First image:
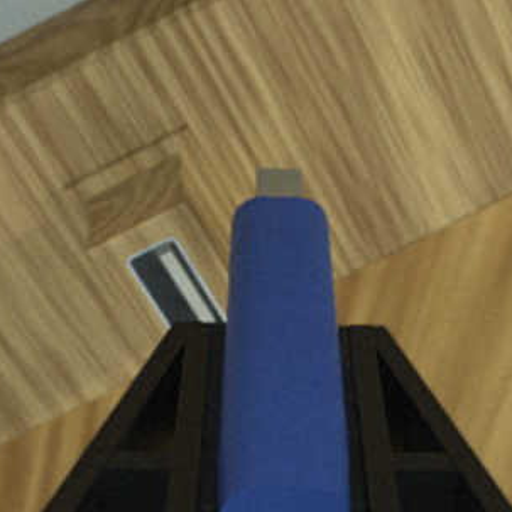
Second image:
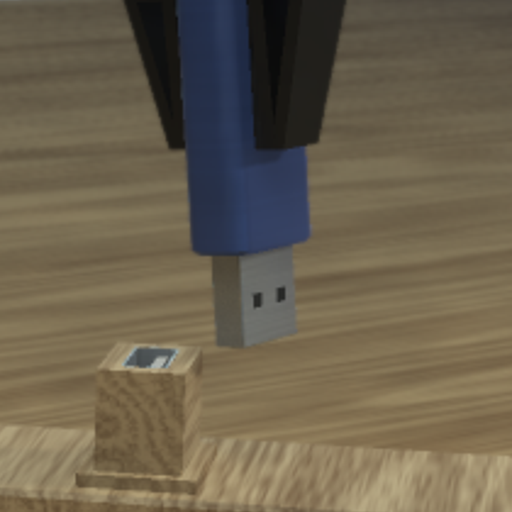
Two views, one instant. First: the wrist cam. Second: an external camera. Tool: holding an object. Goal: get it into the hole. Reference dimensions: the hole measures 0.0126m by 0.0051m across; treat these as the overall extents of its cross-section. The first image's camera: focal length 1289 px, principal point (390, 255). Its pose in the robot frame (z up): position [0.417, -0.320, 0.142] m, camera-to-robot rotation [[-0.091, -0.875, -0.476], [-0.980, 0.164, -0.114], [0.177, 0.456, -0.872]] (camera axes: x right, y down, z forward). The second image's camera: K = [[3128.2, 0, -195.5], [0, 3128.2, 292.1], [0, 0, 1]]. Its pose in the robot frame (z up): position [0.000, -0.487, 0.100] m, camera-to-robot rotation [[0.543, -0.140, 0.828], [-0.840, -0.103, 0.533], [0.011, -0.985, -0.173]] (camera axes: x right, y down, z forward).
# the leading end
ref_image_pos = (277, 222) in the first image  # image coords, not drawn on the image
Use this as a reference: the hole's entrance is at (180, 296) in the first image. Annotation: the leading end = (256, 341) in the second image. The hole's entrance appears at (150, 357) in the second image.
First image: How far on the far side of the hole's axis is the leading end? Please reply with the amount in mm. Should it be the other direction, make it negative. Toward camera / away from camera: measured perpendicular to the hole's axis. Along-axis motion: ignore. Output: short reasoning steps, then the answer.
The first image: leading end at (277, 222), hole at (180, 296)
The second image: leading end at (256, 341), hole at (150, 357)
Let g be the gap along the axis, d the offset away from the first image's camera, and s the offset to the right in the first image
s ≈ 10.8 mm
In the first image it looks -6.7 mm out along the axis: 0.49 g + 0.87 d - 0.07 s = -6.7
In the second image it looks 2.6 mm out along the axis: 0.98 g - 0.17 d - 0.09 s = 2.6
Solving: g = 2.2 mm, d = -8.1 mm
Answer: -8.1

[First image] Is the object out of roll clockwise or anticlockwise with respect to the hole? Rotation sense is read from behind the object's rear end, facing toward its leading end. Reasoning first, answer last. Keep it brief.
Across its leading end, its midline runs from (254, 221) to (299, 222)
Matched to the hole, that would run from (257, 230) to (297, 213)
So it's rolled about 28° clockwise
Answer: clockwise

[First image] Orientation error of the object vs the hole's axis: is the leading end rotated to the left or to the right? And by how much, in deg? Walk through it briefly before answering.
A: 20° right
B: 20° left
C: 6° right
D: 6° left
Leading end at (277, 222)
30 mm back along its center line: (279, 391)
If it were straight, that would be at (315, 384)
The difference has a component of 36.4 px to the left
At about 12.54 px/mm, that's 36.4 / 12.54 = 2.9 mm
Its rear end leans asin(2.9 / 30) = 6° that way, so its leading end points to the right
Answer: C
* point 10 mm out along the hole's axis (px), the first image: (184, 346)
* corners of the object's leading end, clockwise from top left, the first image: (256, 166), (302, 168), (297, 274), (253, 273)
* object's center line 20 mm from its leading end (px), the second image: (248, 184)
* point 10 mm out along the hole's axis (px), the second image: (153, 280)
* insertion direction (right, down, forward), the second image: [-0.01, 0.98, 0.17]
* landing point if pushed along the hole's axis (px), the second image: (256, 358)
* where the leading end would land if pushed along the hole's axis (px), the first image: (275, 212)

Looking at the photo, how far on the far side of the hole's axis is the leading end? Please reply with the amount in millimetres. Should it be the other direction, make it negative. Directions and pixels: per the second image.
2.4

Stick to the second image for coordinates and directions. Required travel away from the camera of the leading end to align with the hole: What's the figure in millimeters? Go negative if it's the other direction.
-2.4
